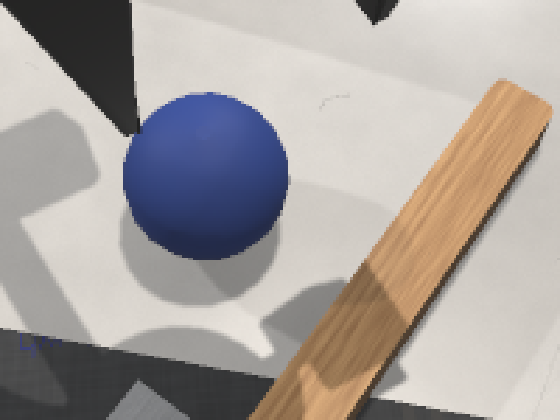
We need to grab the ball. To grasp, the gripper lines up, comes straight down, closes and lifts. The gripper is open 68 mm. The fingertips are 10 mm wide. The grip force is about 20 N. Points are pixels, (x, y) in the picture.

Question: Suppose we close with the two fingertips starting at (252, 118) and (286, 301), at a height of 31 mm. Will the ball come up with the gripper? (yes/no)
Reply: no
